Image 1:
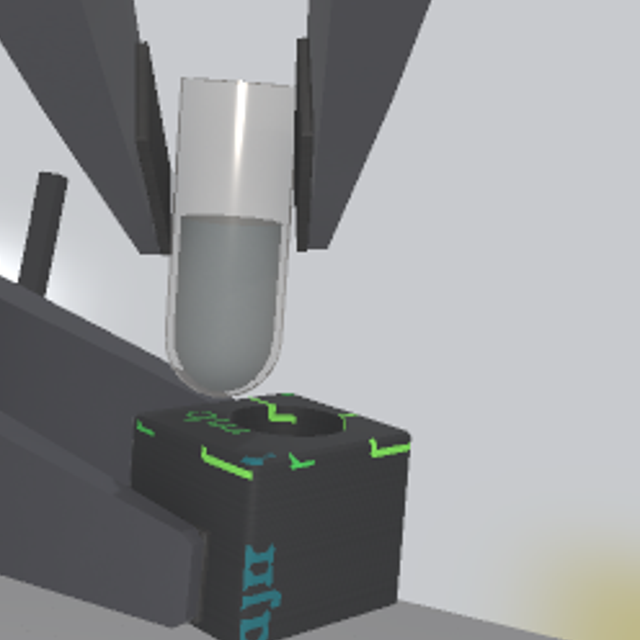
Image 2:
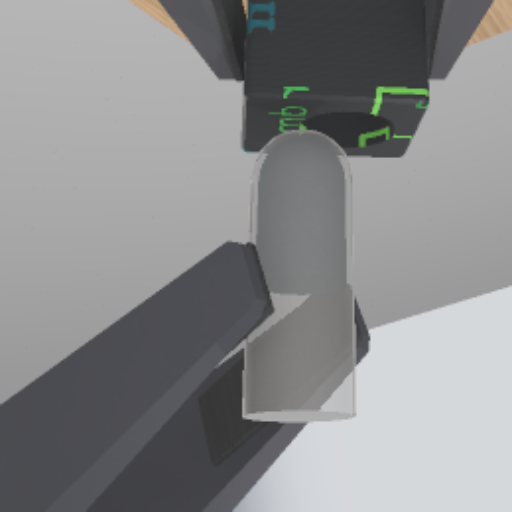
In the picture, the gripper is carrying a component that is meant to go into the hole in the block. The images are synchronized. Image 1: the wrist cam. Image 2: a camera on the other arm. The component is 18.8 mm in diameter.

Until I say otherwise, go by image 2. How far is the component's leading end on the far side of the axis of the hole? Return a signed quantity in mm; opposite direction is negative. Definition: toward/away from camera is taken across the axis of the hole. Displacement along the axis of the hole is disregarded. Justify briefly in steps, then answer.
Image 2: tip at [302, 133], hole at [346, 130]
Image 1: tip at [219, 395], hole at [288, 420]
Let g be the gap along the axis, d the offset away from image 2's camera, and s the offset to the right in image 2
s ≈ -8.4 mm
In image 2 it looks 0.6 mm out along the axis: 0.93 g + 0.36 d + 0.01 s = 0.6
In image 1 it looks -11.3 mm across the axis (right is positive): 0.74 d + 0.67 s = -11.3
Solving: g = 3.7 mm, d = -7.7 mm
So: -7.7
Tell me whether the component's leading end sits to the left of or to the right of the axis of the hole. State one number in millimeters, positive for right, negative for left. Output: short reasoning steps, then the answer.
Tip at [302, 133], hole at [346, 130]
Gap along the axis ≈ 3.6 mm
Pushed straight in, it lands at [302, 115]
Its miss has a component of 43.8 px left
Scale that way ≈ 5.19 px/mm
Offset = 43.8 / 5.19 = 8.4 mm
So: -8.4
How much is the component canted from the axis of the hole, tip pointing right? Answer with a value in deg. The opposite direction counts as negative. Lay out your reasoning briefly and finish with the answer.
Tip at [302, 133]
50 mm back along its center line: [299, 415]
If it were straight, that would be at [297, 415]
The difference has a component of 1.6 px right
At about 6.03 px/mm, that's 1.6 / 6.03 = 0.3 mm
Its rear end leans asin(0.3 / 50) = 0° that way
So: 0
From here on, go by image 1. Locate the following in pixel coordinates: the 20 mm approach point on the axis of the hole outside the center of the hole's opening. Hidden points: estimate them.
[297, 299]
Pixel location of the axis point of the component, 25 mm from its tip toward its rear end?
[230, 241]
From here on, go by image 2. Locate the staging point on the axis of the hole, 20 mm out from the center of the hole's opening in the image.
[346, 229]
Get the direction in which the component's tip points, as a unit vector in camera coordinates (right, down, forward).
[-0.01, -0.91, 0.42]
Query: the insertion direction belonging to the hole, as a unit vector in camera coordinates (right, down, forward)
[0.00, -0.91, 0.42]
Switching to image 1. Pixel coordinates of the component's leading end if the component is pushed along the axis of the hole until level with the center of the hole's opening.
[218, 416]
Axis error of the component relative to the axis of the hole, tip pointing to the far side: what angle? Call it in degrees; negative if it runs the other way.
0
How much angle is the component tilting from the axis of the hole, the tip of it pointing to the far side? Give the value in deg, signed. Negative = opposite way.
0
